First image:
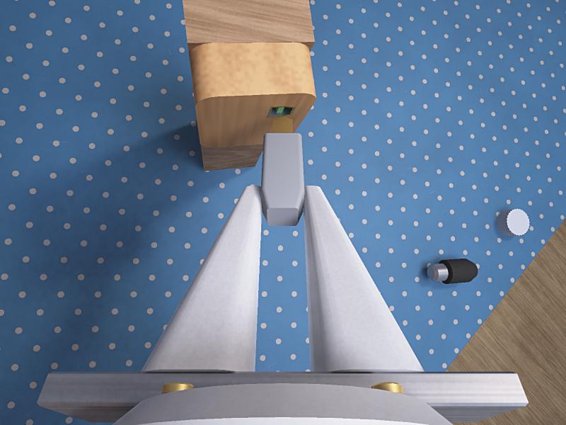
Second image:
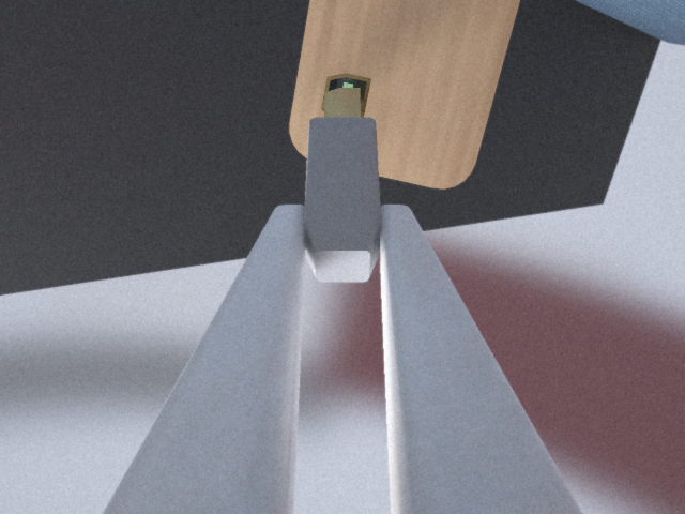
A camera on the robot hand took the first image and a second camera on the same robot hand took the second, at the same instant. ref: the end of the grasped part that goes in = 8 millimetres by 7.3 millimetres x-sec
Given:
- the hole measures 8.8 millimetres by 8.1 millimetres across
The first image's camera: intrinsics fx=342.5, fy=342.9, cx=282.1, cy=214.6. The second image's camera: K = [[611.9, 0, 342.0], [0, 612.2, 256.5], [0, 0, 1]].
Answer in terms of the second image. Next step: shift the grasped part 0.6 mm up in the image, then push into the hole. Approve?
Not yet. Tilt the grasped part's tail end 6.2° left and 33.6° up in the image, pivoting on its leading end. Roll it 9.0° clockwise, as seen from its tail end. Then make that move, and push it straight in.

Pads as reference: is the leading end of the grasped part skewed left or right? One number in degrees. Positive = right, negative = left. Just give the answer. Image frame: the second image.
0.0

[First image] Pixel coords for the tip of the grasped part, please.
(282, 125)

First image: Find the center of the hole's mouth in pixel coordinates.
(280, 111)

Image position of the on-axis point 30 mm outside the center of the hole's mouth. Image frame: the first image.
(291, 188)

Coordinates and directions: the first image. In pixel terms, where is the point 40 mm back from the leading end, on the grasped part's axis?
(282, 206)

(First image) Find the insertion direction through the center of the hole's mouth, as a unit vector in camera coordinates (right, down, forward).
[-0.13, -0.99, 0.08]

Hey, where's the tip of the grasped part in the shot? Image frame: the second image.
(342, 102)

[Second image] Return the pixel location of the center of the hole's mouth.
(345, 98)

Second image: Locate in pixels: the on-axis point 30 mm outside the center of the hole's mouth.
(323, 109)

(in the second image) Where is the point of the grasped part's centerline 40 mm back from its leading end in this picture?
(342, 248)

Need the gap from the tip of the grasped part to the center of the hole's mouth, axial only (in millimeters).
5.6 mm

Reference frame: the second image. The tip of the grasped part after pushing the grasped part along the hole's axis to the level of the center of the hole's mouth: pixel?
(345, 100)

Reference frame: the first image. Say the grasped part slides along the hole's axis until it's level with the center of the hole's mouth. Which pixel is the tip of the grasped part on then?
(280, 111)
